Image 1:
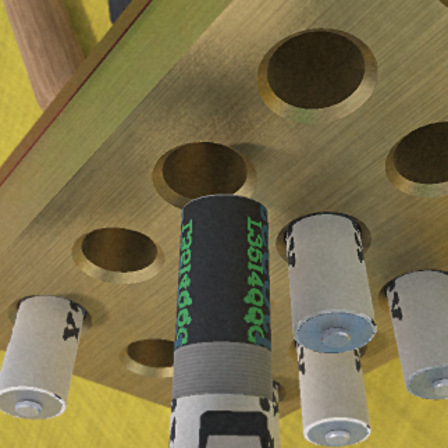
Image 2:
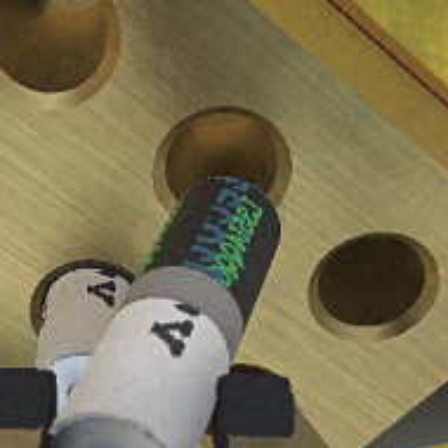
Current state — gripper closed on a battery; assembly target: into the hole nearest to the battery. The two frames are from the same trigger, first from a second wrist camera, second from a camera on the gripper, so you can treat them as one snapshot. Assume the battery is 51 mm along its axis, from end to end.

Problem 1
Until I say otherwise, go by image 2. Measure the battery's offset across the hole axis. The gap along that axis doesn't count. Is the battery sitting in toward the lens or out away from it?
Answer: out
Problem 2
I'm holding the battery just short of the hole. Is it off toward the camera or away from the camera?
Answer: It's off away from the camera.
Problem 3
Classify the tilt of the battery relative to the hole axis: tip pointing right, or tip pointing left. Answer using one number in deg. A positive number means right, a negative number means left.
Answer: +15
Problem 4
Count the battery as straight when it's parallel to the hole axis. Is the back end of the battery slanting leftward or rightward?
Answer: It slants leftward.
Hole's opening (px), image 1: [204, 179]
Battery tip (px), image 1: [224, 211]
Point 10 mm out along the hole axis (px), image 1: [202, 224]
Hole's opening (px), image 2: [221, 173]
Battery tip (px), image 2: [226, 226]
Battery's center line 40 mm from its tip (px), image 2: [139, 410]
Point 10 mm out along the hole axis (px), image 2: [224, 209]
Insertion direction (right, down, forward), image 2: [0.05, -0.67, 0.74]
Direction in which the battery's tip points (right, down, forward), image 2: [0.32, -0.63, 0.71]
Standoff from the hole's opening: 8 mm
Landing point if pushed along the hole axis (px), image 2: [224, 198]
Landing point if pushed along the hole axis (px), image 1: [225, 177]
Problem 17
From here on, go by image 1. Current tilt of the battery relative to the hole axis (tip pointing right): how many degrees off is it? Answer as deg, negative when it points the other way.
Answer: 0
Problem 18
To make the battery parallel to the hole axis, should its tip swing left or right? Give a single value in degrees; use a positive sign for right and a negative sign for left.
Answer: 0
